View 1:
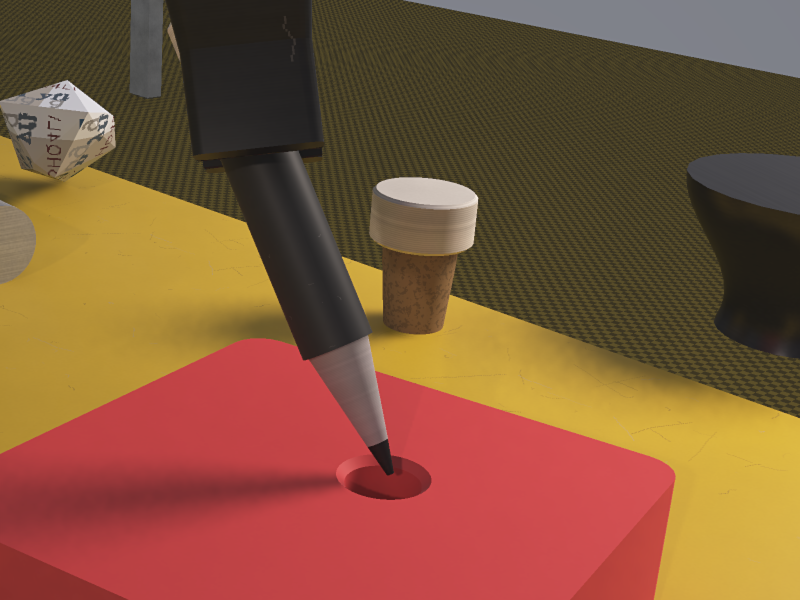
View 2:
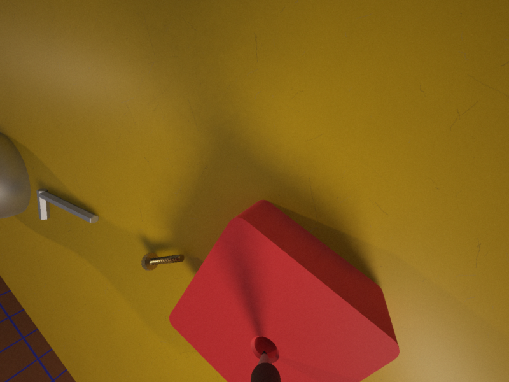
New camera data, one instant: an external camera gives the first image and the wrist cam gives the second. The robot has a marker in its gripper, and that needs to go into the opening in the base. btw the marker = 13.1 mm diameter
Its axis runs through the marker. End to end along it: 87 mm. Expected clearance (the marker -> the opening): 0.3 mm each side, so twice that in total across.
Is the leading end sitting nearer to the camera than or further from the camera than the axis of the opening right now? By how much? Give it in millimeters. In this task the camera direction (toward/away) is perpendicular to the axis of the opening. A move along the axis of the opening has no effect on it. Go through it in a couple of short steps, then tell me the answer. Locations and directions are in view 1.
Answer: View 1: leading end at [390, 474], opening at [383, 476]
View 2: leading end at [264, 352], opening at [264, 349]
Let g be the gap along the axis, d the offset away from view 1's camera, and s the offset to the right in view 1
s ≈ 1.1 mm
In view 1 it looks 0.5 mm out along the axis: 0.89 g + 0.47 d = 0.5
In view 2 it looks 0.3 mm across the axis (right is positive): 0.98 d + 0.17 s = 0.3
Solving: g = 0.5 mm, d = 0.1 mm
So: further, 0.1 mm

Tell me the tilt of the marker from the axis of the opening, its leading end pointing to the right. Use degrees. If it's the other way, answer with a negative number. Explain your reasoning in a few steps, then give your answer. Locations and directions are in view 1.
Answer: Leading end at [390, 474]
50 mm back along its center line: [281, 209]
If it were straight, that would be at [416, 199]
The difference has a component of 137.4 px to the left
At about 5.95 px/mm, that's 137.4 / 5.95 = 23.1 mm
Its rear end leans asin(23.1 / 50) = 28° that way, so its leading end points to the right
So: 28

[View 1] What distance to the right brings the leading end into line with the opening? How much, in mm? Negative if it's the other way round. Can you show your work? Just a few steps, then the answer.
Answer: Leading end at [390, 474], opening at [383, 476]
Gap along the axis ≈ 0.5 mm
Pushed straight in, it lands at [390, 476]
Its miss has a component of 6.5 px to the right
Scale that way ≈ 5.7 px/mm
Offset = 6.5 / 5.7 = 1.1 mm
So: -1.1

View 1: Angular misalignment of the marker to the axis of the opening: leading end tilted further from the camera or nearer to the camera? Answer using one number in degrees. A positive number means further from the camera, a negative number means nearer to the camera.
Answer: -18

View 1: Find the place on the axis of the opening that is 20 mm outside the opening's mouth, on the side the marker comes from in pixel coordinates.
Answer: [393, 371]

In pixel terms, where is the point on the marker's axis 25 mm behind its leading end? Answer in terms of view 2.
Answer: [265, 380]

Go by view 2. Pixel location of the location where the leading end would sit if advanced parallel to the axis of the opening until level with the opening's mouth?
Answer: [264, 351]

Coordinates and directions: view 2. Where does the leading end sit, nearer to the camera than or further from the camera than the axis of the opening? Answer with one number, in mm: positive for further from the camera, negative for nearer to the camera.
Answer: 1.1

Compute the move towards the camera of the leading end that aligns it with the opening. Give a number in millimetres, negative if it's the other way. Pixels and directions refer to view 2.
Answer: 1.1
